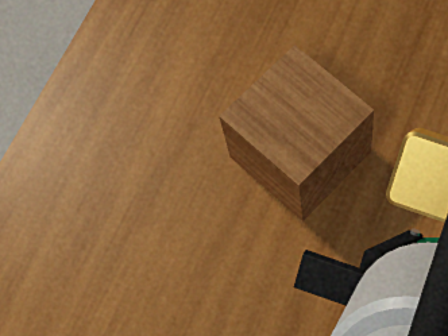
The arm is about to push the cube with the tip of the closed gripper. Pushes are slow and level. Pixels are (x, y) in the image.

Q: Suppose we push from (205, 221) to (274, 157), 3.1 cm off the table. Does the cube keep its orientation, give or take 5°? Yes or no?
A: Yes
